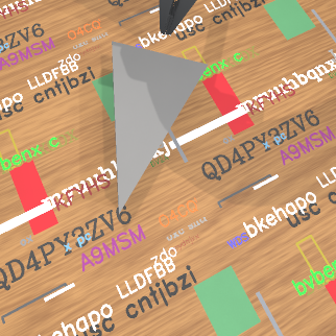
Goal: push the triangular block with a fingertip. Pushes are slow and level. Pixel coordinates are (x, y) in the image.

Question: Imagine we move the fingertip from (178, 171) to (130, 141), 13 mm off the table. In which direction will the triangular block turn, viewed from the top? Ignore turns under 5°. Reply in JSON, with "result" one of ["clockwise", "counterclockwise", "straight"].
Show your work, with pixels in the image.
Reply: In the image, it goes mostly left.
The center of mass is at (144, 110).
The push's line passes below the center of mass.
Pushing left, below the center of mass, turns it clockwise.
Answer: {"result": "clockwise"}
